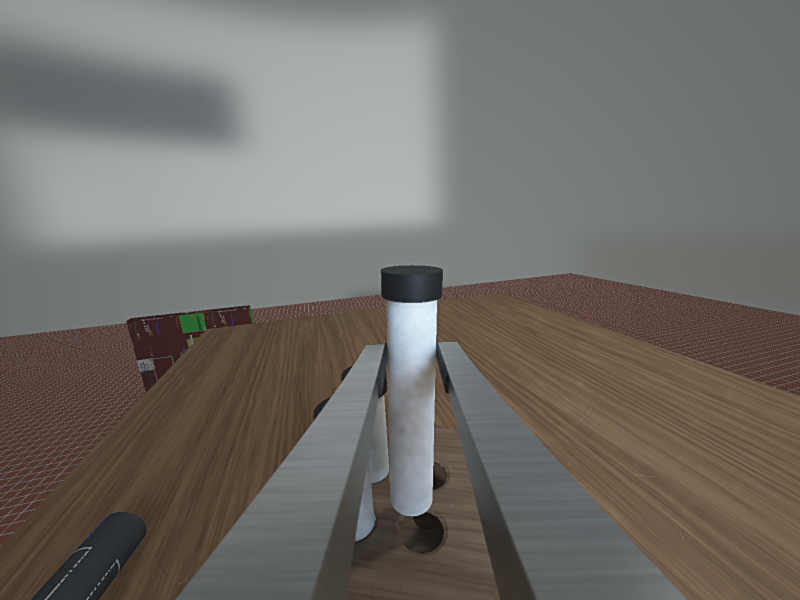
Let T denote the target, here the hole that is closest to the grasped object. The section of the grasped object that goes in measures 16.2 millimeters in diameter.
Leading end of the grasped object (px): (411, 498)
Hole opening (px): (421, 528)
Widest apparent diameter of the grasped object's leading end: 38 px
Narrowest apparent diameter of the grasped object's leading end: 33 px
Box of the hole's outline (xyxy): [398, 508, 443, 551]
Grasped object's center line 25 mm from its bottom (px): (411, 443)
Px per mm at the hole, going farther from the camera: 2.5
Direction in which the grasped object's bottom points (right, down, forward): [0.01, 0.97, 0.25]
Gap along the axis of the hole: 9 mm
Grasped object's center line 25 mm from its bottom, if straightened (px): (408, 443)
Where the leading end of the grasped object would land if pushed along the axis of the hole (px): (412, 517)
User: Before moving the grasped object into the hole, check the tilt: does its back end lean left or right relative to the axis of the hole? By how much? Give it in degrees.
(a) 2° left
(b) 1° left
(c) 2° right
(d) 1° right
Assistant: c
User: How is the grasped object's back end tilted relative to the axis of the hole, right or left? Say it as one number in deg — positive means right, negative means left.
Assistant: 2
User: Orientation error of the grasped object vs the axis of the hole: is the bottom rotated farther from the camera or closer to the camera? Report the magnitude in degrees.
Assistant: 0°
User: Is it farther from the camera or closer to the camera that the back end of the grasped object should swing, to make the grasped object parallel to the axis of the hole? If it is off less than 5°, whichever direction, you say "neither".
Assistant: neither
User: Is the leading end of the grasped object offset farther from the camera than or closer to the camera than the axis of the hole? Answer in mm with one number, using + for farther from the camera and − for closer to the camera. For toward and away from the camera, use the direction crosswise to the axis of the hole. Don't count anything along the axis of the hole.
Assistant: 4
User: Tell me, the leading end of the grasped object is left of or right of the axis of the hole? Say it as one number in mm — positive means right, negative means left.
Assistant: -3
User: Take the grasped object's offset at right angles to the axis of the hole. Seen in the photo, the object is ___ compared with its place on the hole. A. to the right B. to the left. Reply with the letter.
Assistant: B
